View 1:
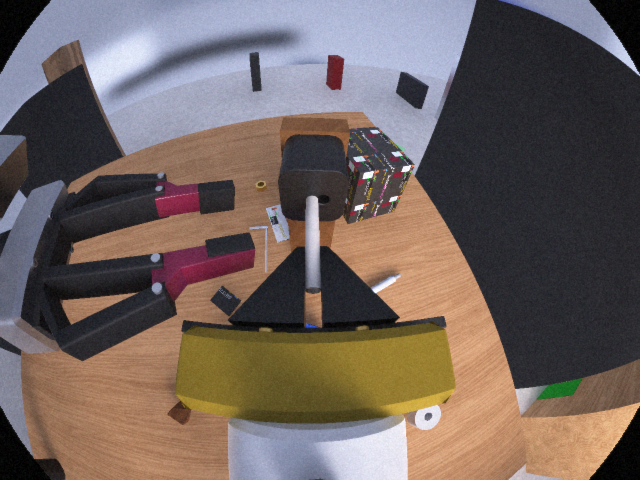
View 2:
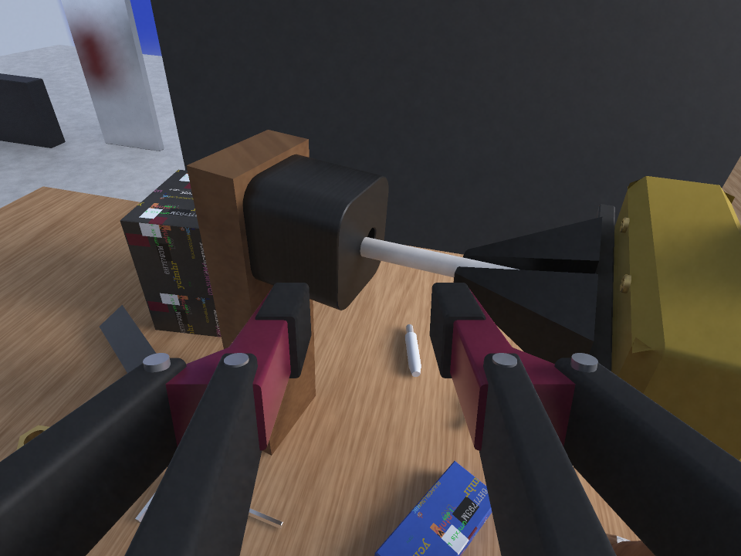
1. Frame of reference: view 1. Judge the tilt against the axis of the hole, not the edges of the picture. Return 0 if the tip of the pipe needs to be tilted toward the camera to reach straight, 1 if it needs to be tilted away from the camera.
0
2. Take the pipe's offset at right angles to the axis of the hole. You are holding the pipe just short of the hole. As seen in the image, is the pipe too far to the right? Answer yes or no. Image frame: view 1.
No
